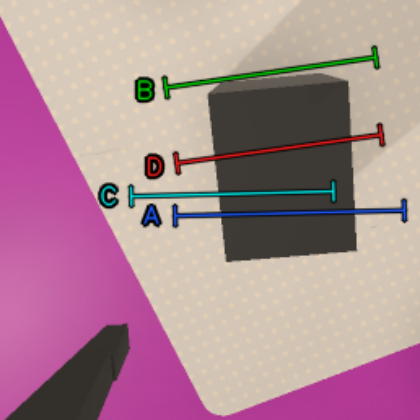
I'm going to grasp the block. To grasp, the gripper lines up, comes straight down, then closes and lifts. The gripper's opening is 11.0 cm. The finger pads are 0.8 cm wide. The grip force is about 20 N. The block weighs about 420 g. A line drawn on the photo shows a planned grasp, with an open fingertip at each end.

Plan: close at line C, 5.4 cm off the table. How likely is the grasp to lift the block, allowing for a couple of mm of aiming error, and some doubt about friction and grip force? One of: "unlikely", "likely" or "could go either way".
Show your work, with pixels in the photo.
Open fingertips: [131, 196] and [333, 191]
Way in: a finger hits the block at [348, 205].
Answer: unlikely
